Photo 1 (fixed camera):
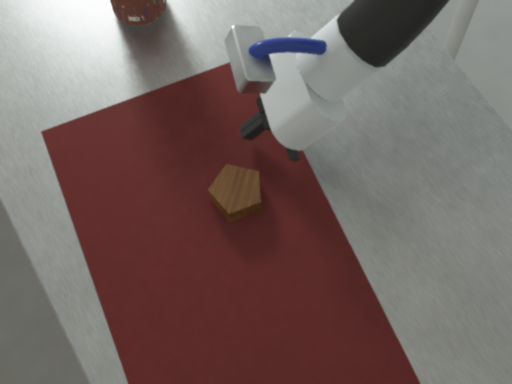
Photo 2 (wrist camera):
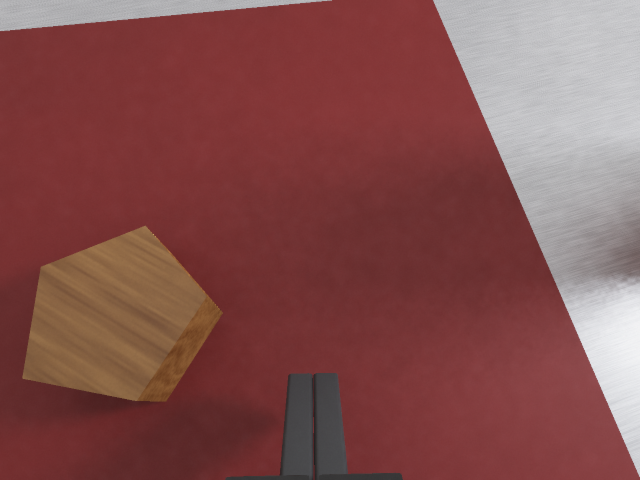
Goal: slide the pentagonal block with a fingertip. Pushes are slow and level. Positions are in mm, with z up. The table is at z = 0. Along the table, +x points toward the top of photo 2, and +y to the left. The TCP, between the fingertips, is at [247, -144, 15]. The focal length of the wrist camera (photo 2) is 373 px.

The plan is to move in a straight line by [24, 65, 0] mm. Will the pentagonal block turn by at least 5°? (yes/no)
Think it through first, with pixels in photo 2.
The push goes from [313, 390] to [124, 315].
In photo 2, it goes mostly left.
The center of mass is at [128, 316]. Projected to the push's height, it's at [124, 315].
The push's line passes through the center of mass.
Pushing left, through the center of mass, slides it with almost no turn.
Answer: no
